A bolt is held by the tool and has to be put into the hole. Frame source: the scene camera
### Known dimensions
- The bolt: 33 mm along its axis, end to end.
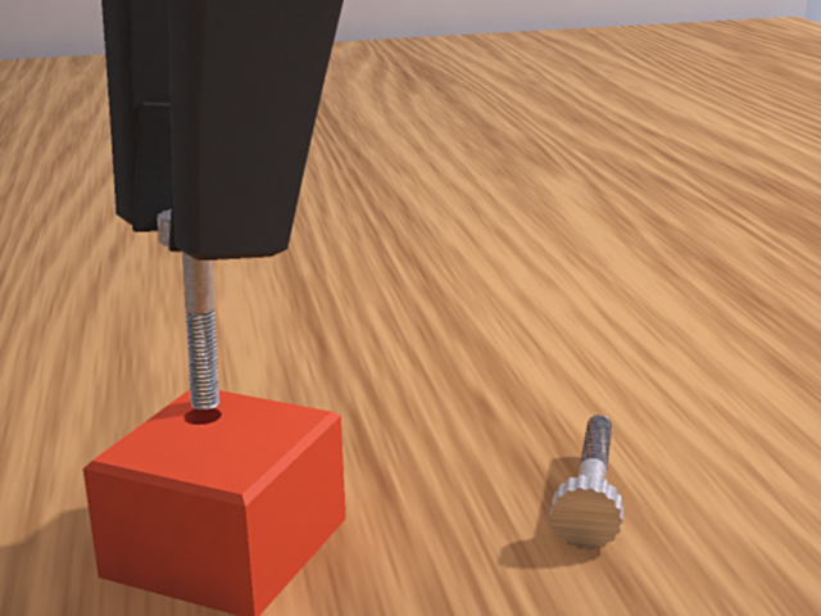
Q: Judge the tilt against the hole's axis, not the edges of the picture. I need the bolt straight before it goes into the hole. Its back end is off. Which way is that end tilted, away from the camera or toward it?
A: Away from the camera.

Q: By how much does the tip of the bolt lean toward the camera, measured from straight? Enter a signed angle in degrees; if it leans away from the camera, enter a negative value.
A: 3°

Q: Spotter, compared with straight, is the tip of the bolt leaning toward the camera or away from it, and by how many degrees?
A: Toward the camera, 3°

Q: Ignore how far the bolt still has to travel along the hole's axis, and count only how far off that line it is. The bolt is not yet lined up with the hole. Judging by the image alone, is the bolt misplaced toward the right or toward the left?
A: Toward the right

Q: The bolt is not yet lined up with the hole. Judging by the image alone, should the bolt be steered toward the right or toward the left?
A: Toward the left

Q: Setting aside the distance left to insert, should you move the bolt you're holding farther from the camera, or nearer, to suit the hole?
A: Nearer

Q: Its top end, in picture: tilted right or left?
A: right
